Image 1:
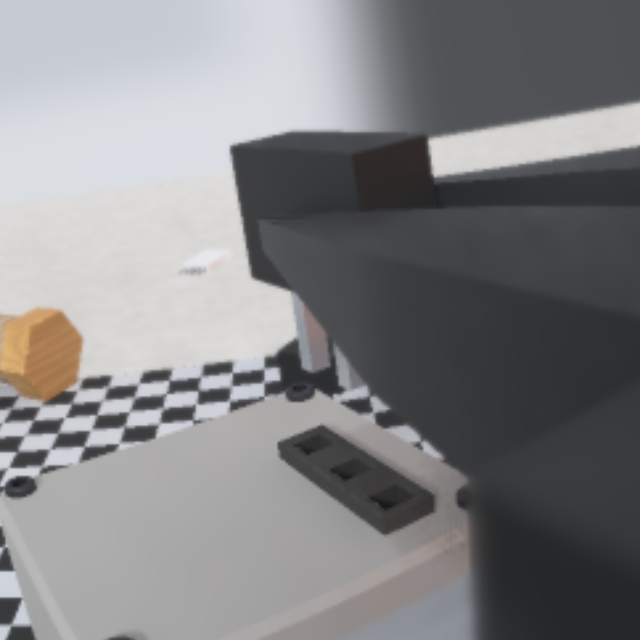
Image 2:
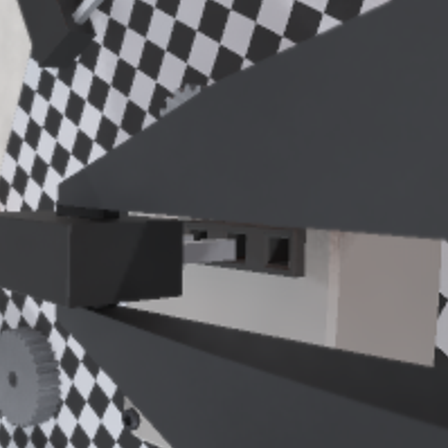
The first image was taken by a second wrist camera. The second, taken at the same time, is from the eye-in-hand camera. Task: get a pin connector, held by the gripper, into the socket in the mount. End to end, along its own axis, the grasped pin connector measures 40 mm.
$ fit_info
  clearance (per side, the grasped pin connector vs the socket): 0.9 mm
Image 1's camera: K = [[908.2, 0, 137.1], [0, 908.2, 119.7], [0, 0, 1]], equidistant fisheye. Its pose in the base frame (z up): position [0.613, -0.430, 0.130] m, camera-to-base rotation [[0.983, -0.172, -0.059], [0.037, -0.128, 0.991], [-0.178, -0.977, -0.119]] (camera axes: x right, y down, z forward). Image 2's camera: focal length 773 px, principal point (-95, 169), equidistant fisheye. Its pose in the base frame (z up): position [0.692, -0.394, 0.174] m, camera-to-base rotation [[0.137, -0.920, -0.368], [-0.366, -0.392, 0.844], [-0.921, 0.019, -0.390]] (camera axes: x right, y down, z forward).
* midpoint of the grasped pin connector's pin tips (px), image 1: (354, 384)
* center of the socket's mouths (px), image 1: (350, 465)
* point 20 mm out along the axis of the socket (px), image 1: (338, 359)
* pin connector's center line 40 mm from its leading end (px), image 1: (319, 141)
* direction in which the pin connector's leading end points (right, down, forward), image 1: [0.18, 0.98, 0.07]
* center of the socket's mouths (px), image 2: (234, 246)
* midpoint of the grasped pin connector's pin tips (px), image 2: (187, 244)
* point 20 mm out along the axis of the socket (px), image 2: (166, 254)
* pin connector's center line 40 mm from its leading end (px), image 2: (12, 254)
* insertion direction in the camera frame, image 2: [0.92, -0.02, 0.39]
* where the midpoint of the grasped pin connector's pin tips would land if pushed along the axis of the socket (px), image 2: (237, 238)
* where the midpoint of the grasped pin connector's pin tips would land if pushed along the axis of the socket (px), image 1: (362, 464)
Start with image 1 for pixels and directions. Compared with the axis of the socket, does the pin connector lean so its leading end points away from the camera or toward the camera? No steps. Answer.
toward
